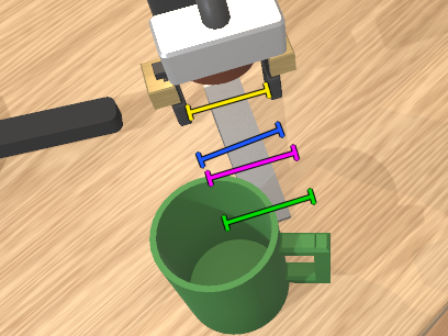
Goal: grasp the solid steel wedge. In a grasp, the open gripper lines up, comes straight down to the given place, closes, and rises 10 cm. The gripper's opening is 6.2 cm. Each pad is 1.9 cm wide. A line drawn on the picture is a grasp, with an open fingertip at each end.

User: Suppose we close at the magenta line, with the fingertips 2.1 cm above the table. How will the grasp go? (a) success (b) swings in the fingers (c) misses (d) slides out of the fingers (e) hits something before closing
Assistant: c
